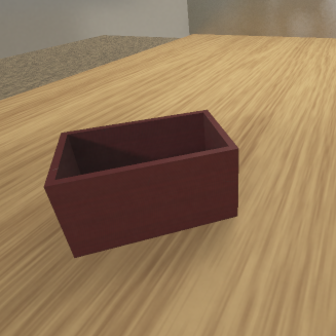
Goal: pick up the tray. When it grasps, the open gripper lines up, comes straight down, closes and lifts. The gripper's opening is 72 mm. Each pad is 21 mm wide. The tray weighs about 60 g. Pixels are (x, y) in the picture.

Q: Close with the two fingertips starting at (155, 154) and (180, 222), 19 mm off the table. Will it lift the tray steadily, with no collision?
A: Yes
